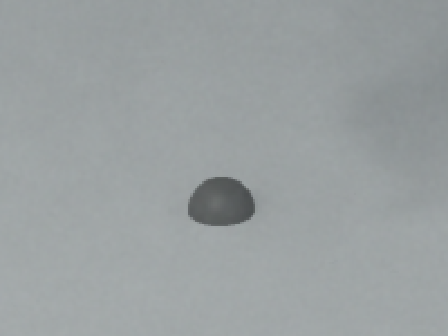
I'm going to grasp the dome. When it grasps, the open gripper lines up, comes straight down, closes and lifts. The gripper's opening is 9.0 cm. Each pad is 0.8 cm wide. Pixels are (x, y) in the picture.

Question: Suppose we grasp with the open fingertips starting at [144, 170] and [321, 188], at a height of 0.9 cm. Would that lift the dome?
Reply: No
